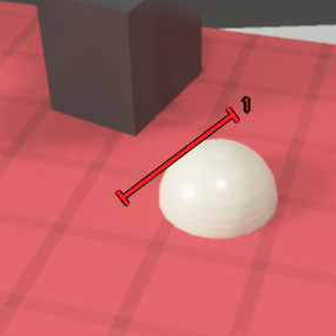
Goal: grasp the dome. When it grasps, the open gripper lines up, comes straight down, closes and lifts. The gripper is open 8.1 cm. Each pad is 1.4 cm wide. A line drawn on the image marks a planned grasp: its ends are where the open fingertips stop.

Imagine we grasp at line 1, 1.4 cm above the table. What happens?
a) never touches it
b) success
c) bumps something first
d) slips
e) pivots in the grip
d
